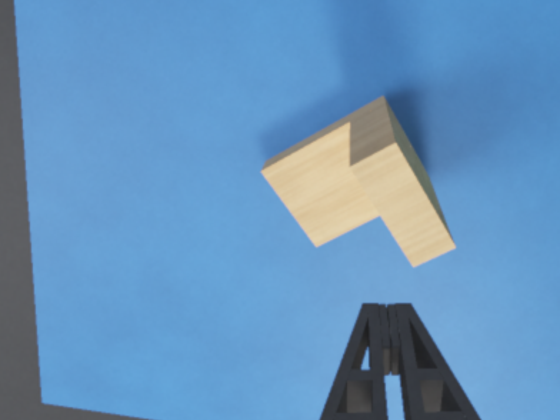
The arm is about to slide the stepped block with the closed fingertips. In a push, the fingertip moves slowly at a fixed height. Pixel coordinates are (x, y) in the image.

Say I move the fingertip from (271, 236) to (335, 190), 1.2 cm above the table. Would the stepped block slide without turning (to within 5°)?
Yes
